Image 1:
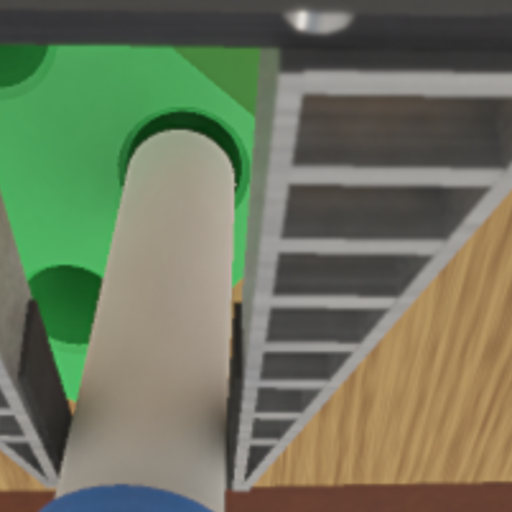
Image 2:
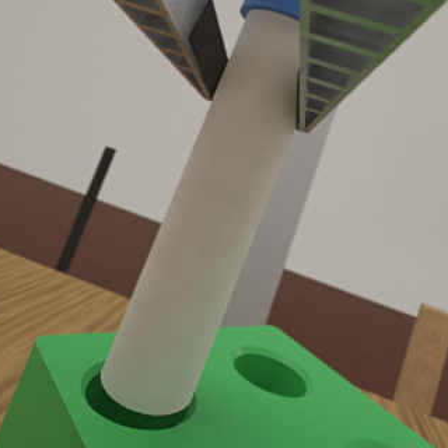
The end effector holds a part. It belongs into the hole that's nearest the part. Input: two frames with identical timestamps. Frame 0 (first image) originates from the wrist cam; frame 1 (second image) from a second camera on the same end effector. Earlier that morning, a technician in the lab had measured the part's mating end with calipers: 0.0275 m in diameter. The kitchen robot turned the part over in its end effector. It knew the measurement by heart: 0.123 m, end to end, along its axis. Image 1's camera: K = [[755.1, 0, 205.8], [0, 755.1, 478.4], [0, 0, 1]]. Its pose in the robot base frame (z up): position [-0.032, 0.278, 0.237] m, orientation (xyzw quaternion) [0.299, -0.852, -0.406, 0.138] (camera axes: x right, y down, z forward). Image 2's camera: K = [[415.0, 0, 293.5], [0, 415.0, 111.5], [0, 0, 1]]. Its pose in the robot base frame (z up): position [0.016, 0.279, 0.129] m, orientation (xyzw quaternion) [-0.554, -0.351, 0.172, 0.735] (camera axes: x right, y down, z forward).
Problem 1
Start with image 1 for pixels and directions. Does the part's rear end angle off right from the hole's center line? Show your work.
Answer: Tip at [181, 181]
50 mm back along its center line: [166, 300]
If it were straight, that would be at [174, 305]
The difference has a component of 8.5 px left
At about 4.72 px/mm, that's 8.5 / 4.72 = 1.8 mm
Its rear end leans asin(1.8 / 50) = 2° that way, so its tip points right
=> No

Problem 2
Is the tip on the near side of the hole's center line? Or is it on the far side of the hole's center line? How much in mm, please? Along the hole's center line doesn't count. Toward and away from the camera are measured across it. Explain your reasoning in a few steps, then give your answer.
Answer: Image 1: tip at [181, 181], hole at [184, 173]
Image 2: tip at [147, 384], hole at [141, 389]
Let g be the gap along the axis, d the offset away from image 1's camera, and s the offset to the right in image 1
s ≈ -0.6 mm
In image 1 it looks 2.1 mm out along the axis: 0.48 g + 0.88 d = 2.1
In image 2 it looks 1.4 mm out along the axis: 0.88 g + 0.46 d + 0.15 s = 1.4
Solving: g = 0.6 mm, d = 2.0 mm
=> Far side, 2.0 mm

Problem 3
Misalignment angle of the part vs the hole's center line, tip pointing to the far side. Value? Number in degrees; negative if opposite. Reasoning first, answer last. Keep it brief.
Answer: If it were straight, the part would be seen about 29° from end-on
It's seen about 28° from end-on
Its rear end leans 29 - 28 = 1° to the near side, so its tip points to the far side
=> 1
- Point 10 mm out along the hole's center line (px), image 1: [182, 194]
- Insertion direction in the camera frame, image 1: [0.01, -0.77, 0.63]
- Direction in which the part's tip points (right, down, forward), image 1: [0.04, -0.76, 0.65]
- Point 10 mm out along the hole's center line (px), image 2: [154, 354]
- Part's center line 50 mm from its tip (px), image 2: [211, 222]
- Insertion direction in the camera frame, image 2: [-0.33, 0.94, -0.14]
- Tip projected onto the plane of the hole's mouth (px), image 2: [146, 387]
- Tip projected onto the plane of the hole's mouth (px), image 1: [181, 180]

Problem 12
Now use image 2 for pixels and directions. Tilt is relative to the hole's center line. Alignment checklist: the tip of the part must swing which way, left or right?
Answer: right

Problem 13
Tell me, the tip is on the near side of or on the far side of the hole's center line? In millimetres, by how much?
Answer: Far side, 1.7 mm

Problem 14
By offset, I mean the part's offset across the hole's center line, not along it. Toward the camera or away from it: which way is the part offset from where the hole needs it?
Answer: Away
